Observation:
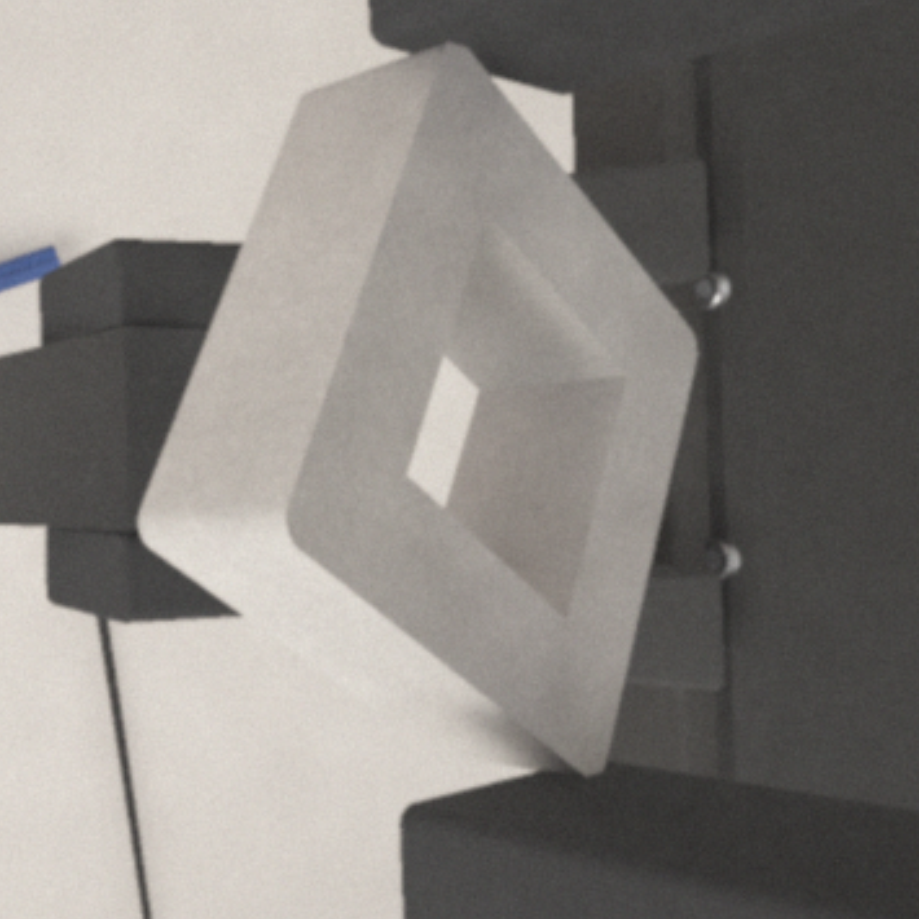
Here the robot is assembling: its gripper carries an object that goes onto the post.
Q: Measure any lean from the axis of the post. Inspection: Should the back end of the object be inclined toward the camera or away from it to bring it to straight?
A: The back end should be inclined 11° toward the camera.

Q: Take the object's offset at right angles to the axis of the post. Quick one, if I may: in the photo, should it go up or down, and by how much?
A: Up, 2 mm

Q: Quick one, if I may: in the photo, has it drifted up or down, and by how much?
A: Down, 2 mm

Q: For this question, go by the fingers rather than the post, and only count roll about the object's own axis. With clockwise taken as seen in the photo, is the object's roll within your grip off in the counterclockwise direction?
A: No

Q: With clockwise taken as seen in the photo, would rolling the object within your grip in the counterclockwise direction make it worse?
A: No

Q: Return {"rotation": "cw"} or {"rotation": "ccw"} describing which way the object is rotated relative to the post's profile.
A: {"rotation": "cw"}

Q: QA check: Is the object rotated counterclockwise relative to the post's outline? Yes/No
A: No

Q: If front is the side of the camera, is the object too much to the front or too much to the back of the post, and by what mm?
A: Too much to the front, 3 mm.

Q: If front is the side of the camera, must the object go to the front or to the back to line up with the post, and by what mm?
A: To the back, 3 mm.
